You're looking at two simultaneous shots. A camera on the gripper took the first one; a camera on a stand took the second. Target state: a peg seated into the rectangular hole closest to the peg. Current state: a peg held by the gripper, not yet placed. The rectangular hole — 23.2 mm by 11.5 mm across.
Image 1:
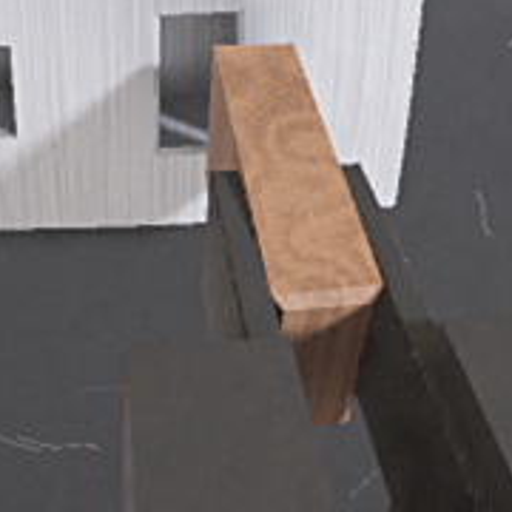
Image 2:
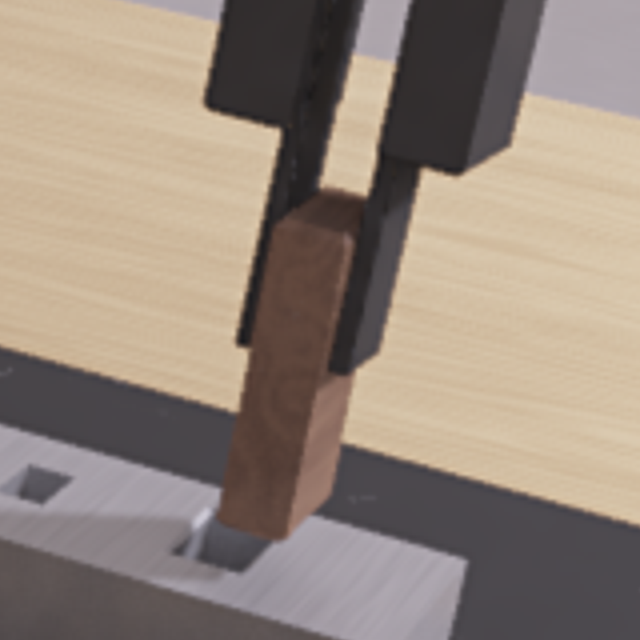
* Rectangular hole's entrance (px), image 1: [198, 86]
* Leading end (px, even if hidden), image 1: [246, 107]
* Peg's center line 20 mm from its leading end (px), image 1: [270, 195]
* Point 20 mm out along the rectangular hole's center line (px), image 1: [214, 163]
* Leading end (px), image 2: [272, 513]
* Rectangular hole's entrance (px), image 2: [225, 540]
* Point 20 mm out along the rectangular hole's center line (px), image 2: [251, 419]
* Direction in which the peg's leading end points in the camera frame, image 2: [-0.15, 0.90, 0.40]
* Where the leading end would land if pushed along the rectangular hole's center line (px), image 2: [263, 551]
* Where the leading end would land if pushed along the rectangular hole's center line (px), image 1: [240, 85]
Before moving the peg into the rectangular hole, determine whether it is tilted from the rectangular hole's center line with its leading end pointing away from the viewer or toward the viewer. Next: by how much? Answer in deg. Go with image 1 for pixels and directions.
2.7° toward
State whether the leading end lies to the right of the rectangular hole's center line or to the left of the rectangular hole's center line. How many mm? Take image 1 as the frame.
6.1 mm right
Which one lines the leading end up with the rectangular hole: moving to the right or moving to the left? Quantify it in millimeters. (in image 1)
6.1 mm left
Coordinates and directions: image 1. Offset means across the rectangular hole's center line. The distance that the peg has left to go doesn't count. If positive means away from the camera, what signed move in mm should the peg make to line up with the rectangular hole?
-1.7 mm
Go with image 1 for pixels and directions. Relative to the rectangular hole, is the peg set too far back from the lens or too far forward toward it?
Too far back from the lens, 1.7 mm.
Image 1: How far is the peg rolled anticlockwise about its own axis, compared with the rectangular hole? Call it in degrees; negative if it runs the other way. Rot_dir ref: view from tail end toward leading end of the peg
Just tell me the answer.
-1.4
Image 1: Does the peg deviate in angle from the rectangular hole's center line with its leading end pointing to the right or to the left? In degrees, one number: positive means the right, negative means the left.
0.7
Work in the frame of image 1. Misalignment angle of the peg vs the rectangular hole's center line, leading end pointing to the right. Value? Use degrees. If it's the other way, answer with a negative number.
0.7
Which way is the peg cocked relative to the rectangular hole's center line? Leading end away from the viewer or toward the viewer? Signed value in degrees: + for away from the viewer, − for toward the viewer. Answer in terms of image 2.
2.8
